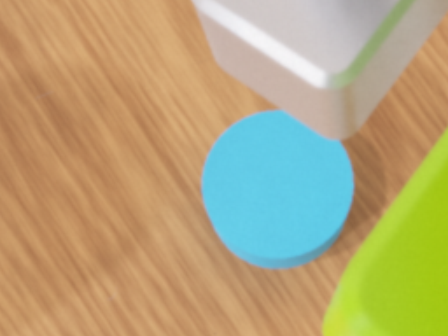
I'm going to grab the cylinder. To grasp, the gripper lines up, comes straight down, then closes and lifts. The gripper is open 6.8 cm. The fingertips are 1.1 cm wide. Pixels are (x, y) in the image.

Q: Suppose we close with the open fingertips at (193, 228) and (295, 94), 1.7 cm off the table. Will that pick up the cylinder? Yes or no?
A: No
